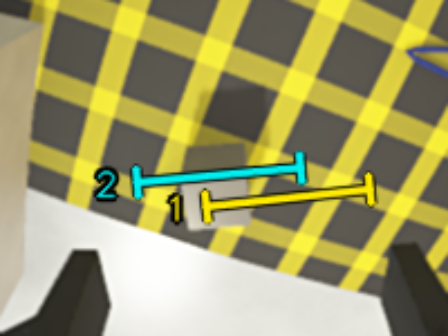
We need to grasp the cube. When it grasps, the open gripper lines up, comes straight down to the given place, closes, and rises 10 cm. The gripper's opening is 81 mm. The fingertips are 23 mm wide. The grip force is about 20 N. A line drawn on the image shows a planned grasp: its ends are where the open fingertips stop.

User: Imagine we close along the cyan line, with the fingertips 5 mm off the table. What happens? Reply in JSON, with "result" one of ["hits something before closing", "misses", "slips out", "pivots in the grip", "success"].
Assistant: {"result": "success"}
